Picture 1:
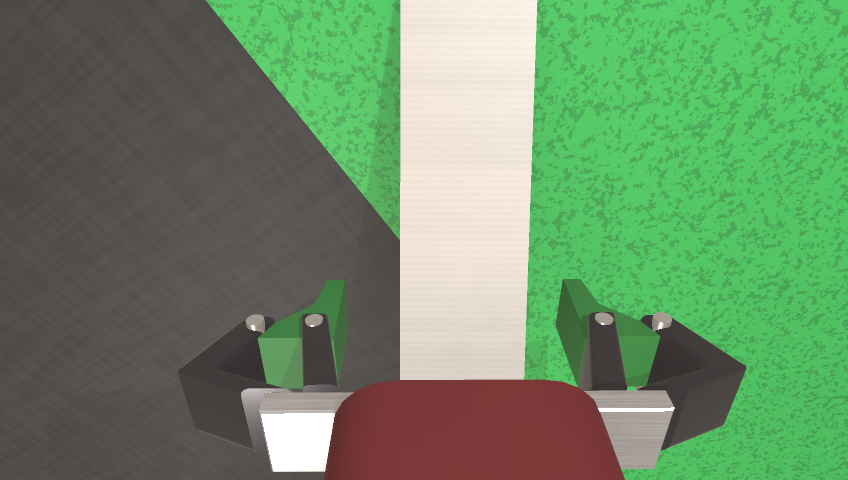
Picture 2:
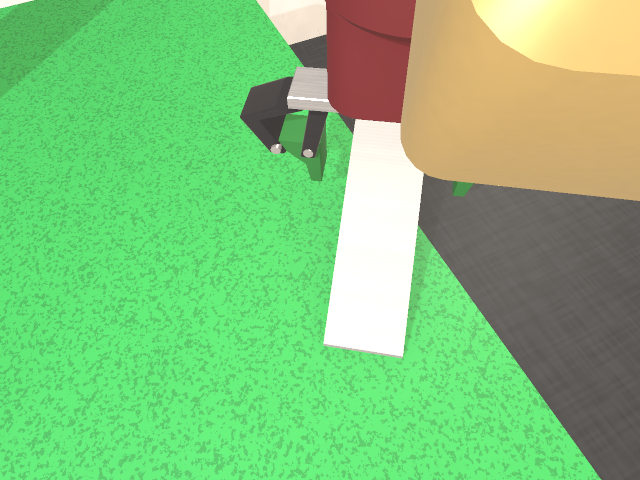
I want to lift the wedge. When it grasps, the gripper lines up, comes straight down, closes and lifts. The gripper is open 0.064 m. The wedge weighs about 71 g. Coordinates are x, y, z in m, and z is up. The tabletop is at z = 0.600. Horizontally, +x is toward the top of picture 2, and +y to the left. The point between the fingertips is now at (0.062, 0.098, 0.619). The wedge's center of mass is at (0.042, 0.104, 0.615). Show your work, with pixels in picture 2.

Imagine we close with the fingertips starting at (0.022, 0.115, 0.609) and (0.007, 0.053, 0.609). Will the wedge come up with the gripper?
Open fingertips: (356, 254) and (497, 281)
Their height above the table: 0.009 m
Way in: a finger hits the wedge at (350, 219).
Answer: No
